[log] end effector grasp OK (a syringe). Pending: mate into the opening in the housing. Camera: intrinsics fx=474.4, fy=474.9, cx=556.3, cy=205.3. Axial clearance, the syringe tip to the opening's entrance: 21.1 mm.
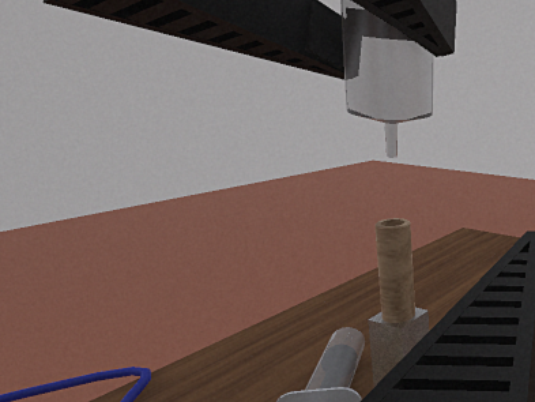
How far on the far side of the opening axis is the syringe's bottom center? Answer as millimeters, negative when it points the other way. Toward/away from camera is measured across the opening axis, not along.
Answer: -5

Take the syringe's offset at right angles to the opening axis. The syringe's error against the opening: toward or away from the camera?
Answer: Toward

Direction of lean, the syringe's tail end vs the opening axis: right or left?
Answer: right

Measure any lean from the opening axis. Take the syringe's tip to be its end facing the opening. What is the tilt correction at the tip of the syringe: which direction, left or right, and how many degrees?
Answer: Right, 2°
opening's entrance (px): [392, 222]
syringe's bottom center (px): [391, 156]
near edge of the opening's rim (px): [392, 226]
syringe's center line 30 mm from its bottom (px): [389, 45]
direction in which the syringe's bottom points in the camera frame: [-0.10, 0.93, 0.35]
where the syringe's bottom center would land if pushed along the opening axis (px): [396, 227]
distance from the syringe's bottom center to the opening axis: 5 mm
